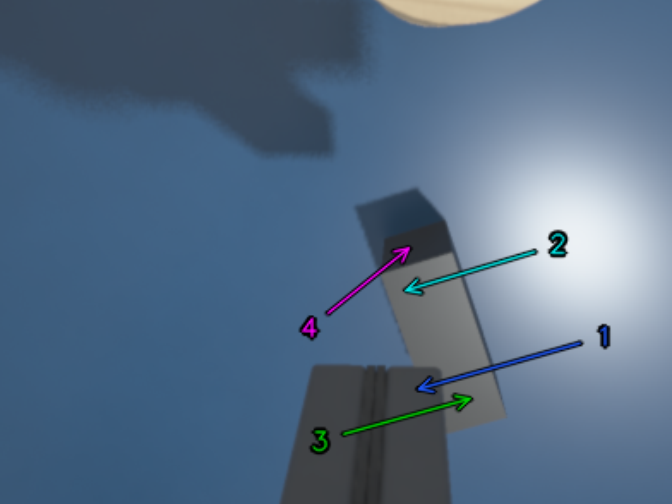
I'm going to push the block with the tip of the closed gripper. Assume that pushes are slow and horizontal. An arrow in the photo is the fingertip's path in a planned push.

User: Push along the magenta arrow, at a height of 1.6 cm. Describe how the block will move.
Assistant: It slides, and turns clockwise by about 30° (seen from above).
